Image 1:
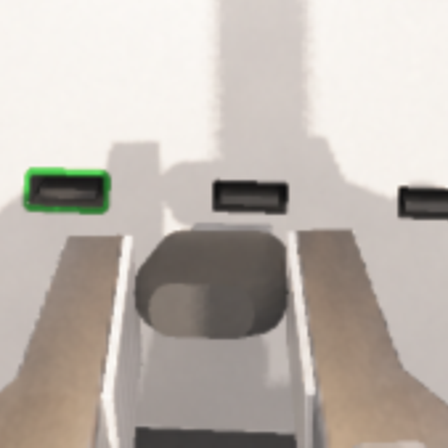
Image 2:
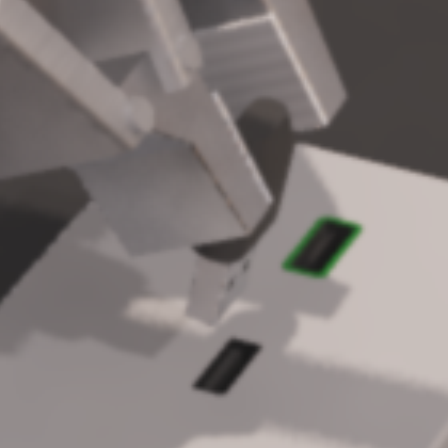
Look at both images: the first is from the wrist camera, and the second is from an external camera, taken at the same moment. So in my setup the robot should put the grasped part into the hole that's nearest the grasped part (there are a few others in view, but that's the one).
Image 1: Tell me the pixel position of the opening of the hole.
(250, 197)
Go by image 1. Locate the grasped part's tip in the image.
(232, 239)
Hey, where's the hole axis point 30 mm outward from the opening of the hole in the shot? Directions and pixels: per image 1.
(260, 302)
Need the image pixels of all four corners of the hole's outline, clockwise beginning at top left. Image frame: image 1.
(212, 179), (288, 182), (288, 214), (211, 212)
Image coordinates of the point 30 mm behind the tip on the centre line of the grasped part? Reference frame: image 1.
(201, 310)
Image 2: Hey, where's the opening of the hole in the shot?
(227, 366)
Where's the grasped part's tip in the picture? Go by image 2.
(215, 302)
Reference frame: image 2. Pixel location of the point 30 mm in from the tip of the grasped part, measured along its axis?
(259, 121)
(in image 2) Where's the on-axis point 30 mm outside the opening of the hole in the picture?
(218, 188)
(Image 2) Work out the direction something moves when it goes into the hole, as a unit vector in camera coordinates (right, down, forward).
[-0.06, 0.79, 0.61]
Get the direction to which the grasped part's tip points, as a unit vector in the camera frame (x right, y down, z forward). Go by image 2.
[-0.29, 0.80, 0.53]
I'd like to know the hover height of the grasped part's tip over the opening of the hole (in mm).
8 mm
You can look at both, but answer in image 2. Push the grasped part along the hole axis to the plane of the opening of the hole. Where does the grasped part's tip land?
(217, 349)
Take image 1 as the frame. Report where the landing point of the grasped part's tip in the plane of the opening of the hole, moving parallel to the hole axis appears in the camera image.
(232, 215)
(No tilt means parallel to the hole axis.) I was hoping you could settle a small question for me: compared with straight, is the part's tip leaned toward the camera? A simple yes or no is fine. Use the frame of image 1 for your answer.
No
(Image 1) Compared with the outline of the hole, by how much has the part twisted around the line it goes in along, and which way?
Anticlockwise, 3°.
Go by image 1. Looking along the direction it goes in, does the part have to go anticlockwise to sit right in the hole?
No
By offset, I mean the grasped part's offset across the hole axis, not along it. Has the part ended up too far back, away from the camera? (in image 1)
Yes
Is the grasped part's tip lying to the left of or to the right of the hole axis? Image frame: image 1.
left
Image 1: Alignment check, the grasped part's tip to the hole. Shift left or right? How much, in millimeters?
right, 3 mm
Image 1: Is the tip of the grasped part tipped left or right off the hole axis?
right
